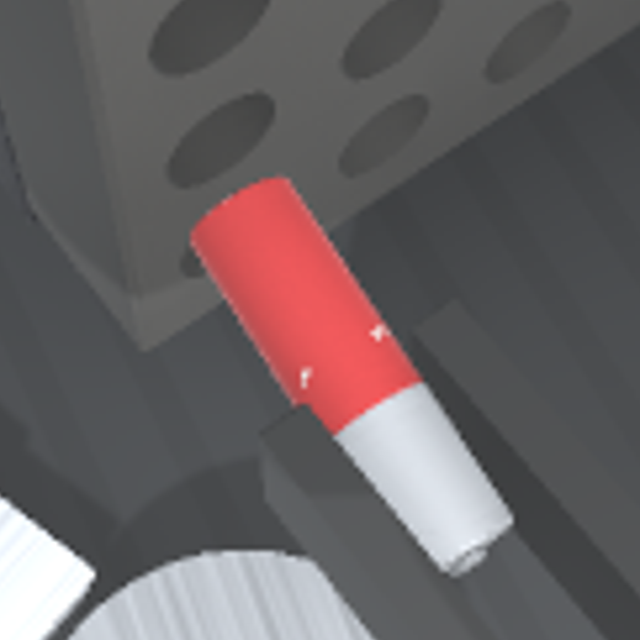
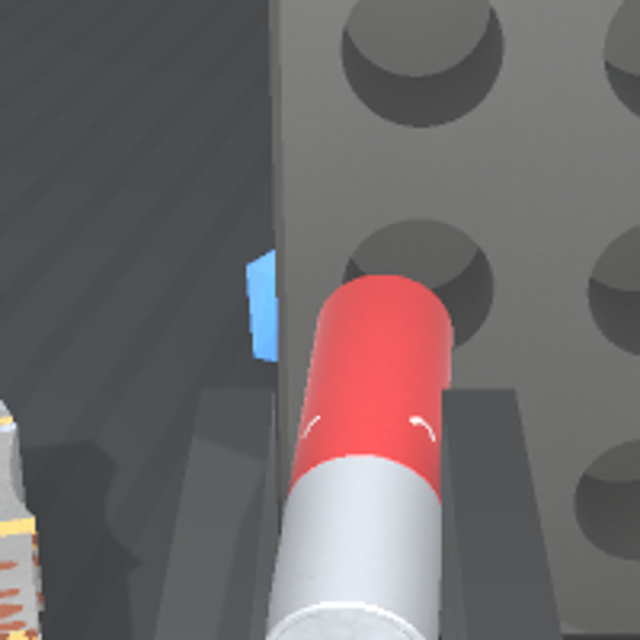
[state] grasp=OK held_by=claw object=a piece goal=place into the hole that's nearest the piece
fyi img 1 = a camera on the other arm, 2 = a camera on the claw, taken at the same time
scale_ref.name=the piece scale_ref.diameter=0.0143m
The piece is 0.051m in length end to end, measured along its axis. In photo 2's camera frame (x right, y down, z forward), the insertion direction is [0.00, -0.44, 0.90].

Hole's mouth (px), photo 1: x=221, y=141
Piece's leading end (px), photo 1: x=238, y=209
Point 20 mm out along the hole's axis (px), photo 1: x=318, y=255
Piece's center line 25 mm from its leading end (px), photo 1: x=347, y=377
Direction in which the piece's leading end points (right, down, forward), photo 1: [-0.55, -0.79, 0.26]
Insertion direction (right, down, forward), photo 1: [-0.62, -0.69, 0.36]
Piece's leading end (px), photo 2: x=384, y=330
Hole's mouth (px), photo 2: x=418, y=289
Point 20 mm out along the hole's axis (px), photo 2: x=424, y=372
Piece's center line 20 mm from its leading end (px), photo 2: x=372, y=445
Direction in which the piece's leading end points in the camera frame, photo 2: [0.07, -0.56, 0.83]
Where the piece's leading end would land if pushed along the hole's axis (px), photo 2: x=383, y=296
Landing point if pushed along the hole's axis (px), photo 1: x=197, y=159
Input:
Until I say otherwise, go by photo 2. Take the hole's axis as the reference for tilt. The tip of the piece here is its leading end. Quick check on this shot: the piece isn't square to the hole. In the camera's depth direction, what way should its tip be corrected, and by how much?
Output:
Away from the camera, 8°
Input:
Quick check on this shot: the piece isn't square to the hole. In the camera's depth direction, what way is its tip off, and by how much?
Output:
Toward the camera, 8°
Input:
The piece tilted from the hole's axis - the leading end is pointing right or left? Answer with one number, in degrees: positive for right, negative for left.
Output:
5
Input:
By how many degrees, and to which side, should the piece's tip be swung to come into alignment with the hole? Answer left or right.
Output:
5 degrees, left
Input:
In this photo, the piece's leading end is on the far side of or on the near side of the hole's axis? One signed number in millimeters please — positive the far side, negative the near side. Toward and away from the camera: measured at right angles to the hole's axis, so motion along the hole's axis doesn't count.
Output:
1
